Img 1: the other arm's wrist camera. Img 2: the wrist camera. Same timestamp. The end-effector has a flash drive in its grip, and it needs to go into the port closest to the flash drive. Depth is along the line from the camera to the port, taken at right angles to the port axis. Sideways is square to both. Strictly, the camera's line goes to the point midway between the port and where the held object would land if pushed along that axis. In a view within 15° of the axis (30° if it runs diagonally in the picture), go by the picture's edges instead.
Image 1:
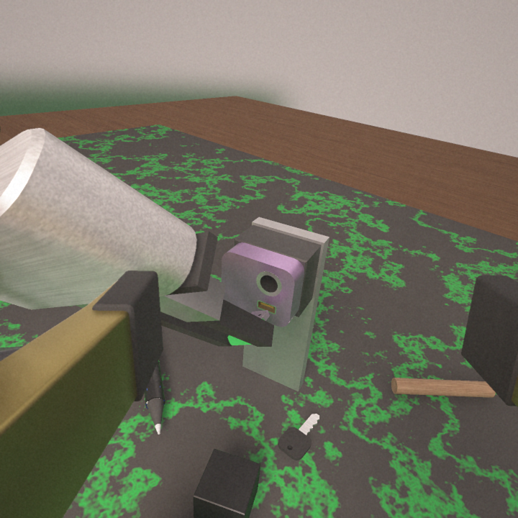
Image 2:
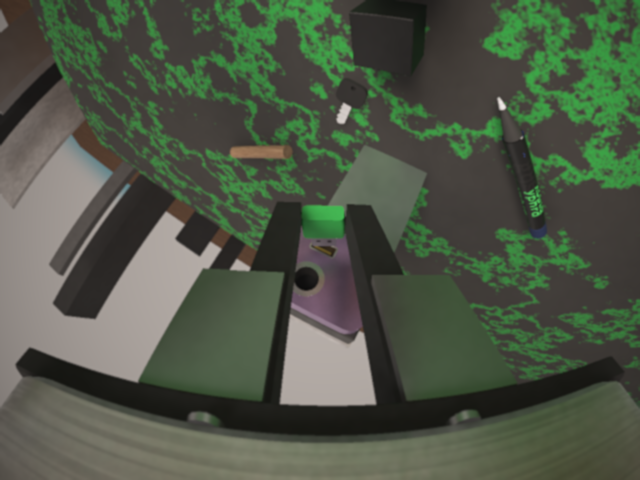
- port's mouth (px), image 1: x=266, y=307
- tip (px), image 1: x=261, y=313
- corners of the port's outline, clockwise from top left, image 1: x=258, y=300, x=275, y=307, x=274, y=313, x=258, y=307
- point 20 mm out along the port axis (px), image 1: x=252, y=323
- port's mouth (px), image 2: x=323, y=247
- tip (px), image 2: x=324, y=241
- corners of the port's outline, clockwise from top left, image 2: x=315, y=238, x=336, y=249, x=332, y=257, x=310, y=246
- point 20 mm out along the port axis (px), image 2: x=325, y=231
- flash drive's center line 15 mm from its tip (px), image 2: x=323, y=228
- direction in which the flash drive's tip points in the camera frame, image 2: [0.02, 0.43, 0.90]
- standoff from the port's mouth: 7.9 mm
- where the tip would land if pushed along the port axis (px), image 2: x=323, y=247
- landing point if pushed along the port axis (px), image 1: x=266, y=307

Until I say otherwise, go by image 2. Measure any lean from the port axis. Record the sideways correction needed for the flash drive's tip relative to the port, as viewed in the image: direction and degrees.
Left, 4°

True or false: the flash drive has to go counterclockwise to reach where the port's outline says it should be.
False.

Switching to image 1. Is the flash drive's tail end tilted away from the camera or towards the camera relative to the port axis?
towards

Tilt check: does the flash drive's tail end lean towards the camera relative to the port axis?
yes
